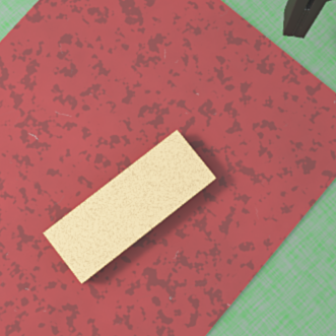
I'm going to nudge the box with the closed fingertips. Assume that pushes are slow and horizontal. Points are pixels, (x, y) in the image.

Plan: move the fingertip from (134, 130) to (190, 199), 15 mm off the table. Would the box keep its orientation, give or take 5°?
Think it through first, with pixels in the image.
In the image, it goes mostly down.
The center of mass is at (129, 206).
The push's line passes right of the center of mass.
Pushing down, right of the center of mass, turns it clockwise.
Answer: No.
